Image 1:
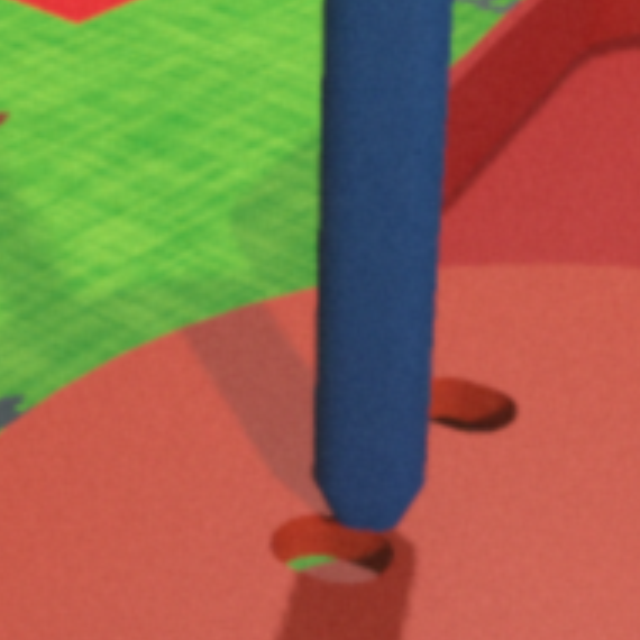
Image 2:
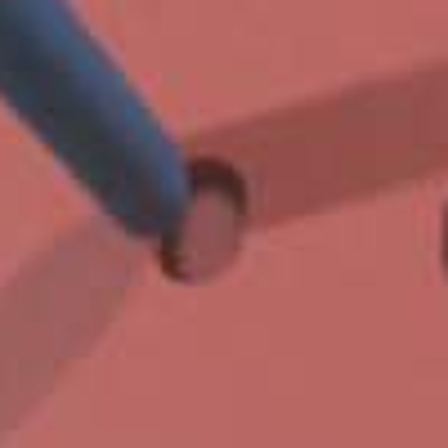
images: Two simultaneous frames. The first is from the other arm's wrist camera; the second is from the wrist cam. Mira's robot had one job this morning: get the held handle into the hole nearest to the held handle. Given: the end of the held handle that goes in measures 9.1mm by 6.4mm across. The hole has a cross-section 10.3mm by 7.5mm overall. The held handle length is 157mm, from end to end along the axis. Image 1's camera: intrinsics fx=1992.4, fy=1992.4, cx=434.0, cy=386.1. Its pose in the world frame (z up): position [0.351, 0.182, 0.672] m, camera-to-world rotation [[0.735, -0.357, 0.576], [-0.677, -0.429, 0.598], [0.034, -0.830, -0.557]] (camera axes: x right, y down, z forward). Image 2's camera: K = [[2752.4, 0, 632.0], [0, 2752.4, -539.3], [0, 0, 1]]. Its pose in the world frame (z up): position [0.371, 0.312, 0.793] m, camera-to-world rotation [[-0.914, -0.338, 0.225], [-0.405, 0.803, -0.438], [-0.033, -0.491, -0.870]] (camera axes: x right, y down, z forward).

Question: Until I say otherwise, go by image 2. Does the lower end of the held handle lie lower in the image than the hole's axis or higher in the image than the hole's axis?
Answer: Higher

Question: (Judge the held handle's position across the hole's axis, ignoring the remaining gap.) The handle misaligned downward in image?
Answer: No

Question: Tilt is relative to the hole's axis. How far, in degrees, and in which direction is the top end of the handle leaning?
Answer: 2° to the left

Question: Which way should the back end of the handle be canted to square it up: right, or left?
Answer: It should be canted right.

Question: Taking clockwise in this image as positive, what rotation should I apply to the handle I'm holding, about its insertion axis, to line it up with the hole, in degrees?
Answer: +21°

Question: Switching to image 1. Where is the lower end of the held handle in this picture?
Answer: (367, 516)

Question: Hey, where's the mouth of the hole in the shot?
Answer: (331, 548)

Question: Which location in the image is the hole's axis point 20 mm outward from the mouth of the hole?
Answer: (333, 338)

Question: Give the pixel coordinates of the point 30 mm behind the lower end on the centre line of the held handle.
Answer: (380, 182)

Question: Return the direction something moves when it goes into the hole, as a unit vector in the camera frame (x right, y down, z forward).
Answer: [-0.03, 0.83, 0.56]

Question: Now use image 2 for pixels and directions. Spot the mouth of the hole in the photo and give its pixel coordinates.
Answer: (198, 219)

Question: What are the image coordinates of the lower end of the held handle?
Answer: (156, 195)

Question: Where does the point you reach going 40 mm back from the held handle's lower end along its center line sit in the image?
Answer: (27, 41)

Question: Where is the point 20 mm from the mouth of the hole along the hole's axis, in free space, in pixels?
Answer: (152, 152)

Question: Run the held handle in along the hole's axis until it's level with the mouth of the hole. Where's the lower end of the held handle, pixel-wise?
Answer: (159, 200)

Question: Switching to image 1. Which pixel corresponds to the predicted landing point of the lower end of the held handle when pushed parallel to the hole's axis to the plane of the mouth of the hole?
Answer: (367, 530)
